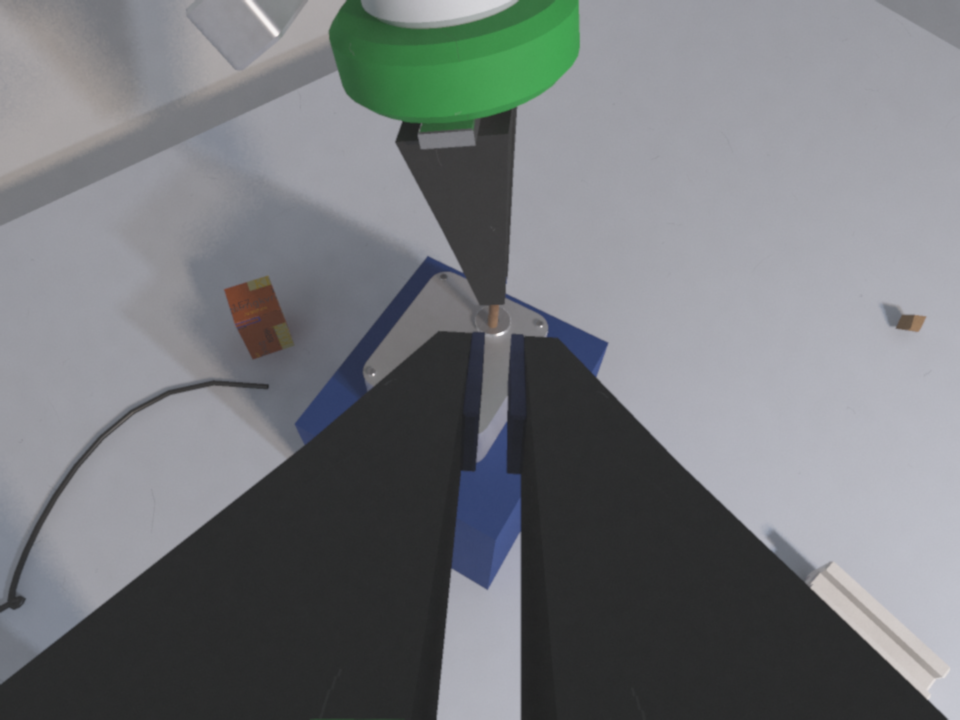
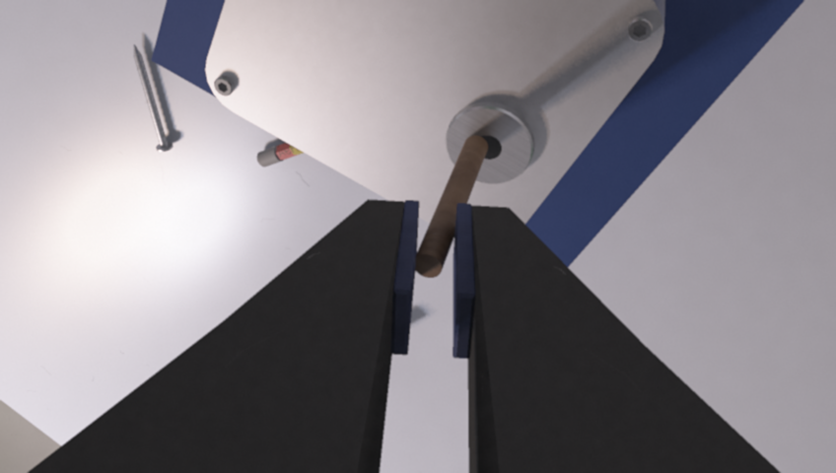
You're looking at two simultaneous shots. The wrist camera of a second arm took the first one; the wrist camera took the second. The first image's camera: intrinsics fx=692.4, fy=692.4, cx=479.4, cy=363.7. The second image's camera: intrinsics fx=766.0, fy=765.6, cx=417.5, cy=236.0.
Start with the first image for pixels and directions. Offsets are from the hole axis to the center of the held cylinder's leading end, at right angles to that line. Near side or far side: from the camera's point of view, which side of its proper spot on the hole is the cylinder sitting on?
Near side

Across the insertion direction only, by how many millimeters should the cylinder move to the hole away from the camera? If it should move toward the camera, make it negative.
+2.5 mm

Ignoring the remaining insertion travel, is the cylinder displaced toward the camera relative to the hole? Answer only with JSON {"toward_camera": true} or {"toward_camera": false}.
{"toward_camera": true}
